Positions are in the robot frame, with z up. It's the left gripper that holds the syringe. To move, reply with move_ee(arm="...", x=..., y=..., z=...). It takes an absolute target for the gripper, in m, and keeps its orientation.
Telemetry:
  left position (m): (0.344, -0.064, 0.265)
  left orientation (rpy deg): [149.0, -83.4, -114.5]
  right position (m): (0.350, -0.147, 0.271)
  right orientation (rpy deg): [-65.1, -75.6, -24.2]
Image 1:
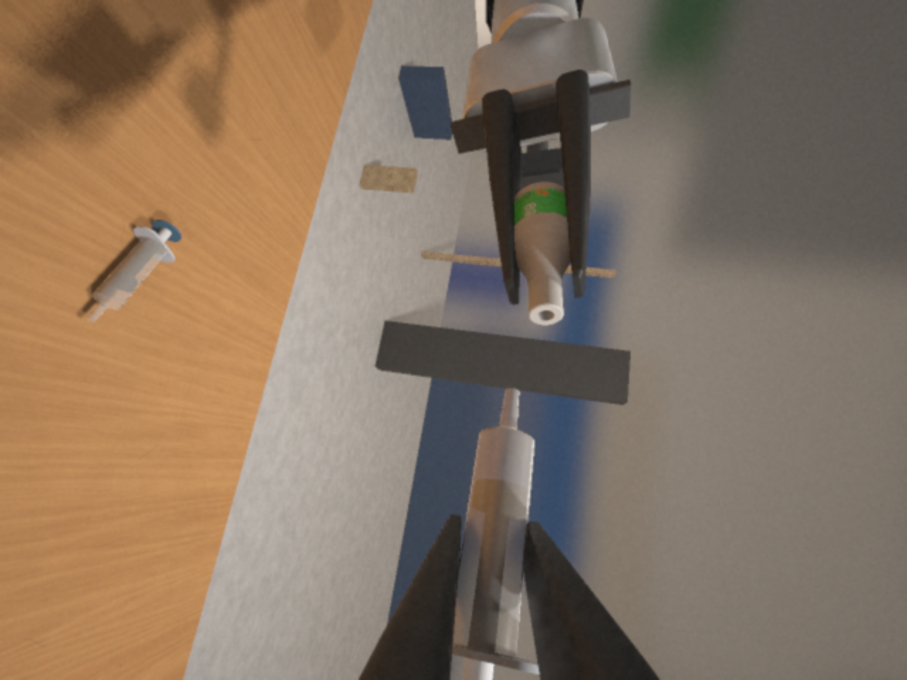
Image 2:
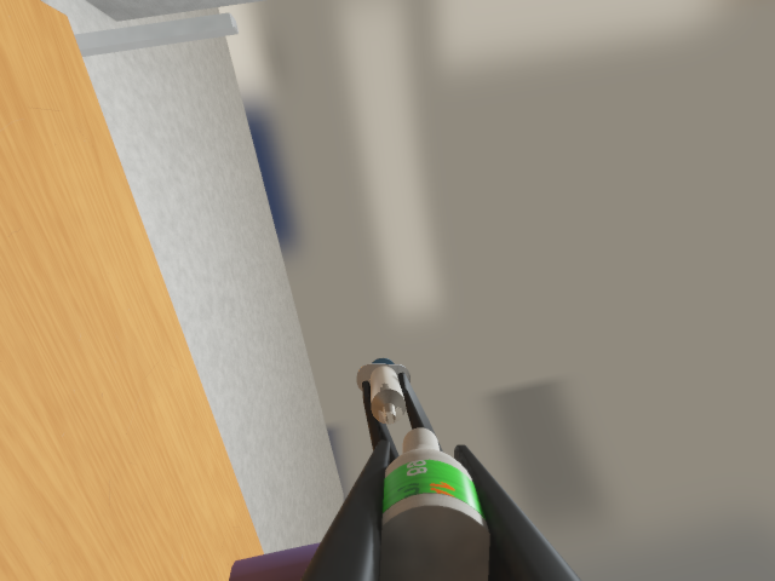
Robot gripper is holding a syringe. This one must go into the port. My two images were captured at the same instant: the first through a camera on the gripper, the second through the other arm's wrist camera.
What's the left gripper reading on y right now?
-0.064 m
